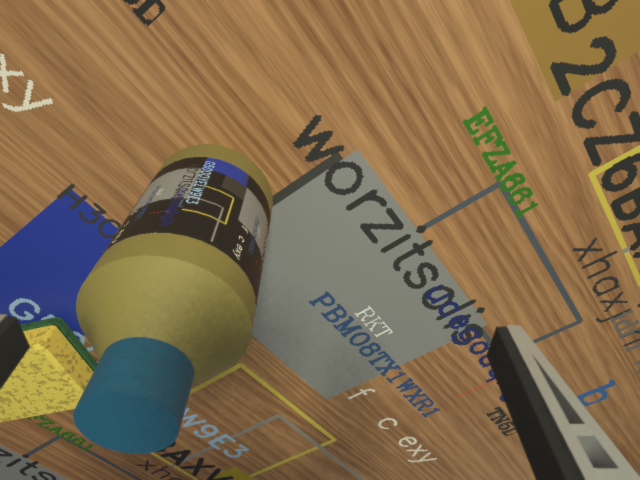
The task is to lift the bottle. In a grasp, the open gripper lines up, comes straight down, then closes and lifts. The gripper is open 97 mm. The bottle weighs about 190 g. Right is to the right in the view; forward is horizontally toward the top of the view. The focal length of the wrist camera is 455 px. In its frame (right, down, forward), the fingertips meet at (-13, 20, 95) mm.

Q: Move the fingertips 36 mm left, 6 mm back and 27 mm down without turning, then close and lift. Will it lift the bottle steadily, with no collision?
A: No

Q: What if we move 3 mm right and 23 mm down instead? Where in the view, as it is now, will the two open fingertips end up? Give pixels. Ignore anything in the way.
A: (87, 264) and (475, 273)

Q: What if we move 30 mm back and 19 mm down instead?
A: (99, 358) and (447, 365)
